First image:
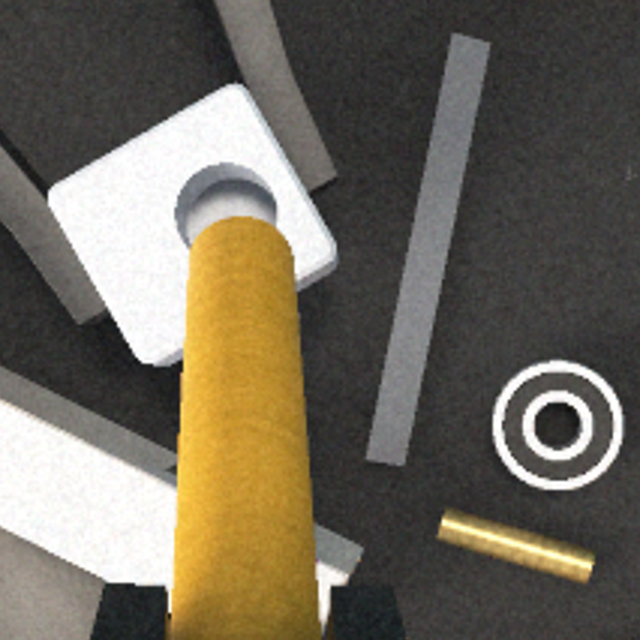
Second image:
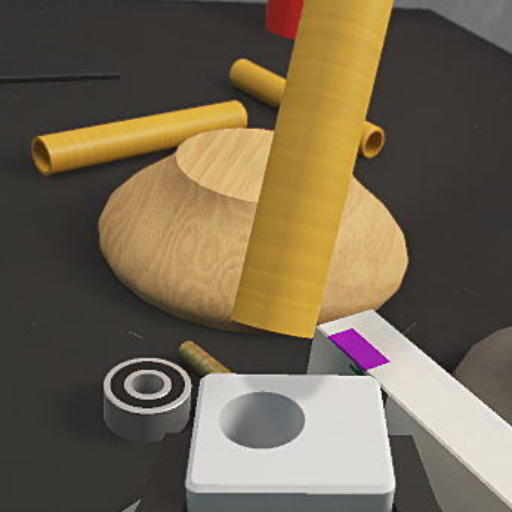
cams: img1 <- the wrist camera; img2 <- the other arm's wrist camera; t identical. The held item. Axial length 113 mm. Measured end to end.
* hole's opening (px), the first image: (226, 214)
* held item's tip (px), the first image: (241, 264)
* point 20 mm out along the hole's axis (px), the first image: (216, 200)
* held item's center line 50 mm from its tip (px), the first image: (243, 439)
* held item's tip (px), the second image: (272, 327)
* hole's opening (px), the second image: (262, 419)
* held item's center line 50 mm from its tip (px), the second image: (329, 82)
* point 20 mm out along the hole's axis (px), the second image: (262, 338)
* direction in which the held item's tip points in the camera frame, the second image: [-0.23, 0.97, 0.06]
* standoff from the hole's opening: 15.5 mm
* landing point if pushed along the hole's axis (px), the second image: (271, 387)
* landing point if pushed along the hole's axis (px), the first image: (247, 270)
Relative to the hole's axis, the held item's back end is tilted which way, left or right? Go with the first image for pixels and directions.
right
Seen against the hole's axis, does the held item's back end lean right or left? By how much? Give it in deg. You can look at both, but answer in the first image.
right, 3.7°
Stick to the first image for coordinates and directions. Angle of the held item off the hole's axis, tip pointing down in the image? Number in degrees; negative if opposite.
-32.0
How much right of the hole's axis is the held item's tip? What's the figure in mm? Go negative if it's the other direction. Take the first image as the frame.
3.6
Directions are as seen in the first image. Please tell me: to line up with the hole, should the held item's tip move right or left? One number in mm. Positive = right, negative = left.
-3.6
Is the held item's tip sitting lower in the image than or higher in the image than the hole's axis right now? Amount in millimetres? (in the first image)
lower, 9.6 mm
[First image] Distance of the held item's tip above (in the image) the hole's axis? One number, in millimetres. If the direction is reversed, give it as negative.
-9.6
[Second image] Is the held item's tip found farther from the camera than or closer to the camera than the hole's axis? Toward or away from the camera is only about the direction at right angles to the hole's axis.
farther
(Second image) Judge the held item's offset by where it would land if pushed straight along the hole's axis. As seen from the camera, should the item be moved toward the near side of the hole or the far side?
near
